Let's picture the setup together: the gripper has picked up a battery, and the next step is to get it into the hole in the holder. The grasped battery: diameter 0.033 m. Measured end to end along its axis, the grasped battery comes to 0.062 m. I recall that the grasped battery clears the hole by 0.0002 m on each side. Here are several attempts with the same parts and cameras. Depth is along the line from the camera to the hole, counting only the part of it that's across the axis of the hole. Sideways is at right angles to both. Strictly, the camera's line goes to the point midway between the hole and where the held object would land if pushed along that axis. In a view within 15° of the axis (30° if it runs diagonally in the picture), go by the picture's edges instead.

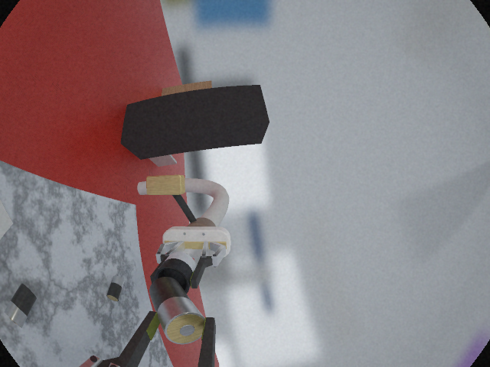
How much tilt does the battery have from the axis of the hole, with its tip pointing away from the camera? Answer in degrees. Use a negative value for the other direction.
21
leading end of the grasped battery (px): [165, 290]
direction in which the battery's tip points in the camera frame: [-0.59, 0.02, 0.80]

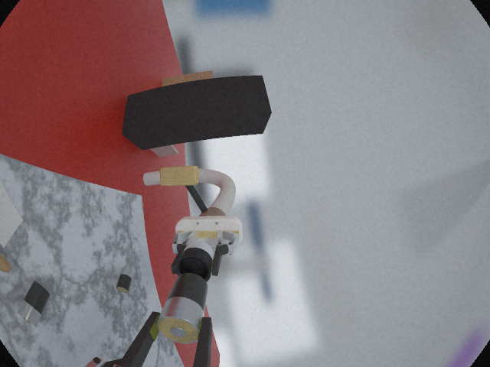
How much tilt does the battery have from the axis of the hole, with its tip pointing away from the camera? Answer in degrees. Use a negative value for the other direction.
1
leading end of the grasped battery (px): [191, 286]
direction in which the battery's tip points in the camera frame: [-0.08, -0.07, 0.99]

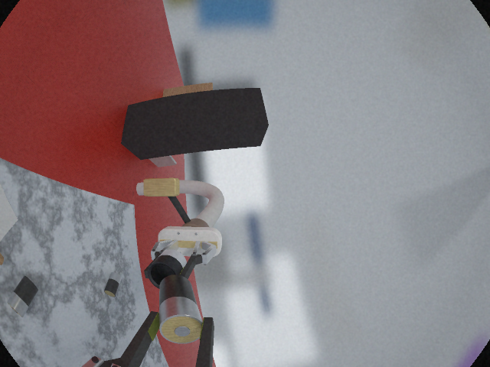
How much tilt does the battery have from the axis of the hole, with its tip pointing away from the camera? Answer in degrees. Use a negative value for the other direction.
11
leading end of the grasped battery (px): [175, 288]
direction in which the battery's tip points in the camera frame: [-0.39, -0.01, 0.92]

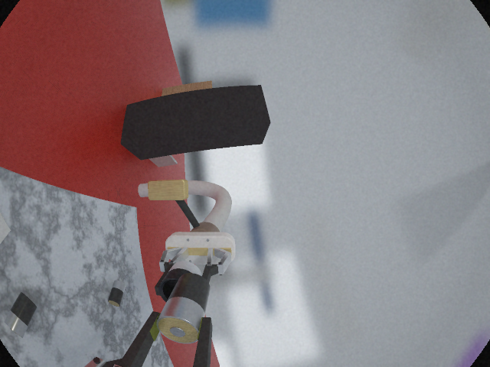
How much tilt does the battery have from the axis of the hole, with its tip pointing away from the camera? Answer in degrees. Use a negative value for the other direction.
-3
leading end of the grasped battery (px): [193, 286]
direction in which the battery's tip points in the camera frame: [-0.04, -0.06, 1.00]

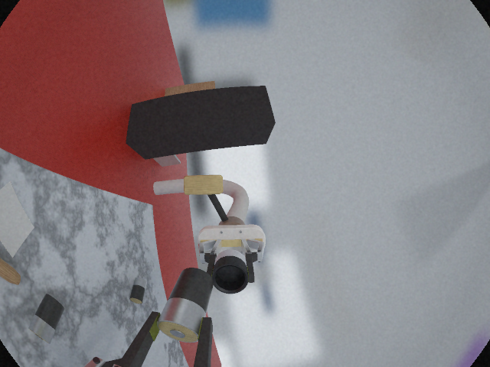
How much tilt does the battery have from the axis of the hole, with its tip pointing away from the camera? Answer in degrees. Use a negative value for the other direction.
-14
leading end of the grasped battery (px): [196, 280]
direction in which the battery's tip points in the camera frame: [0.04, -0.25, 0.97]
